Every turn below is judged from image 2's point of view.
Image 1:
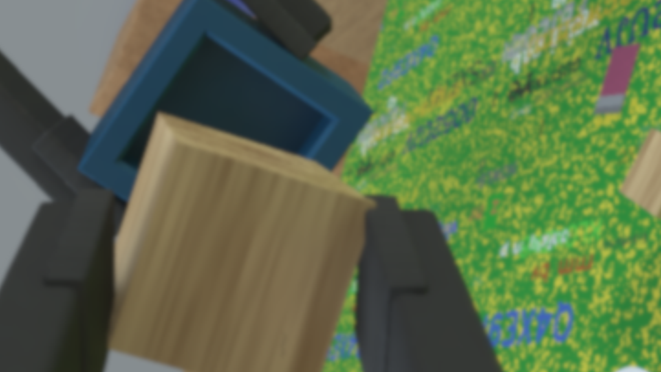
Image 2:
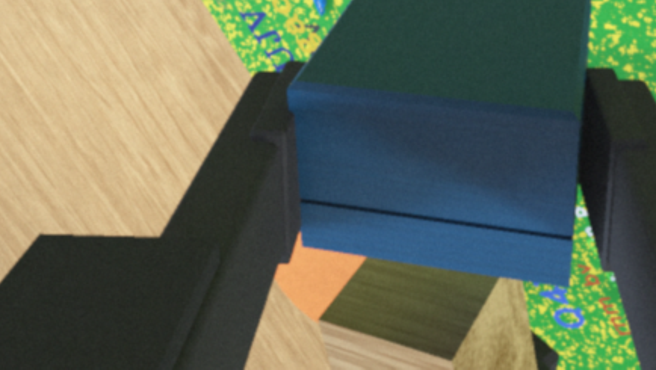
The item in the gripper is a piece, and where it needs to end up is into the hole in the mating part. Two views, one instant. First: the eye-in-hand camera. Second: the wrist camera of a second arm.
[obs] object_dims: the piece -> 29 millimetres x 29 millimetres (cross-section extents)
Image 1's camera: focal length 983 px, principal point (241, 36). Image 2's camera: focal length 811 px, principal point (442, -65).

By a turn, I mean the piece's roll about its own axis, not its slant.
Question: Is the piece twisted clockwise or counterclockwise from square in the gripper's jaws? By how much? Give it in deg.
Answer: counterclockwise, 17 deg

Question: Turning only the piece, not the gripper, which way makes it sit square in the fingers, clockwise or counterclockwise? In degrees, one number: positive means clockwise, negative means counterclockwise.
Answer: 17
